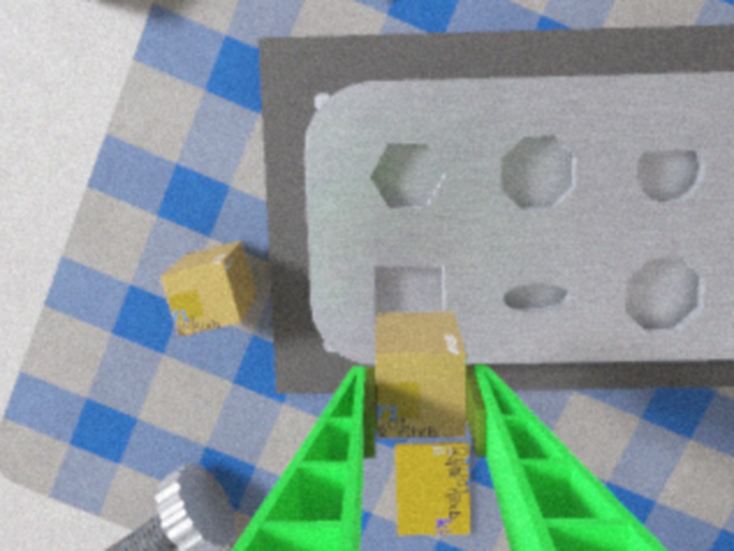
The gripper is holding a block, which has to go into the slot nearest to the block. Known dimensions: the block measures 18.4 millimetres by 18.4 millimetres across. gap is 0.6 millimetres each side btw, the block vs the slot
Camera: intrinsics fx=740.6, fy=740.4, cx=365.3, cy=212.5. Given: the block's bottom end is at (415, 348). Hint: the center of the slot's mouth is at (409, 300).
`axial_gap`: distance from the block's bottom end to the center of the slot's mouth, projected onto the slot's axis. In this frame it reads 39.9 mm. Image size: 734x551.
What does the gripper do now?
It's lined up and straight, so push it straight in.

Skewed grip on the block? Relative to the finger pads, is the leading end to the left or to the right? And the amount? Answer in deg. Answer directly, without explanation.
0°
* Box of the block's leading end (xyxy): [375, 311, 453, 385]
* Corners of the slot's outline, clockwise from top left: (375, 268), (442, 267), (443, 331), (376, 333)
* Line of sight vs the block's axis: 21°
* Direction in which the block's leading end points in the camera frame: [0.02, -0.18, 0.98]
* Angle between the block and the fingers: 0°
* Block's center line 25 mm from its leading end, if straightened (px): (420, 391)
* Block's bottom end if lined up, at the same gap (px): (415, 348)
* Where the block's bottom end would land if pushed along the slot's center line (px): (409, 300)
